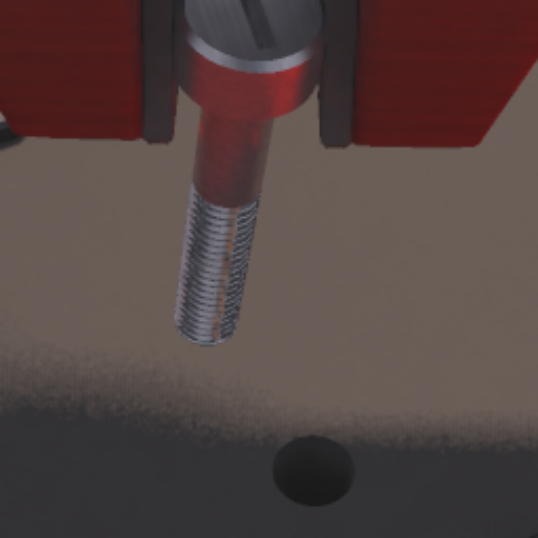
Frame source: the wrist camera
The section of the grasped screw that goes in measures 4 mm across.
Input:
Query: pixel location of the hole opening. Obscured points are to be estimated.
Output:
[313, 470]
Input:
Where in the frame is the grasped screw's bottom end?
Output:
[205, 320]
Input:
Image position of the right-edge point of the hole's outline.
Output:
[354, 472]
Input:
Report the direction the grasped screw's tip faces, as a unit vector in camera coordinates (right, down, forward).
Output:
[-0.12, 0.61, 0.79]
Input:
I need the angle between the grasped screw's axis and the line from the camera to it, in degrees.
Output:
34.3°
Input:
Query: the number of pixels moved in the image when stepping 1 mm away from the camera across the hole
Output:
13.3
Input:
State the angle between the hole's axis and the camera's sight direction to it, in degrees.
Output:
31.8°
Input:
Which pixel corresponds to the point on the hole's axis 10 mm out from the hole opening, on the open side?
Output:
[321, 382]
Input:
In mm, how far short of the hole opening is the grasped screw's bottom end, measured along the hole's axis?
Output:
10.9 mm
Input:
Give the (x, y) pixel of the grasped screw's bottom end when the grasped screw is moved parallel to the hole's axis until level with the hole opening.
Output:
[205, 419]
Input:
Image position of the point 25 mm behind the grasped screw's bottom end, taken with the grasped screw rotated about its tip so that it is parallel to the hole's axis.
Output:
[205, 24]
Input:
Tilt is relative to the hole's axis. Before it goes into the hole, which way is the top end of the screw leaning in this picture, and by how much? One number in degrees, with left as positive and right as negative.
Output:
-5.1°
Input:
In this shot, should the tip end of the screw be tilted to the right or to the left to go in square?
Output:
It should be tilted to the right.
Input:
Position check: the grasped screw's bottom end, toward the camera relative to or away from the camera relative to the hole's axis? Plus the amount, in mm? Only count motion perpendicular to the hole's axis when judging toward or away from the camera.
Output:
Away, 3.6 mm
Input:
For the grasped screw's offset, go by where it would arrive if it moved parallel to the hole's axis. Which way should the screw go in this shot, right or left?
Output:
It should go right.
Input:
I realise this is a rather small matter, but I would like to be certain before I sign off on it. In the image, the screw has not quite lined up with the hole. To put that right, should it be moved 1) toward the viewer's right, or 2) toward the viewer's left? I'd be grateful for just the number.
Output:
1
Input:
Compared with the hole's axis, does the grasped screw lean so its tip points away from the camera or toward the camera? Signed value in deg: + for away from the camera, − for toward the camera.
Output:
2.2
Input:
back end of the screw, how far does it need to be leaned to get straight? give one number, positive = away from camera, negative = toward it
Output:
+2.2°
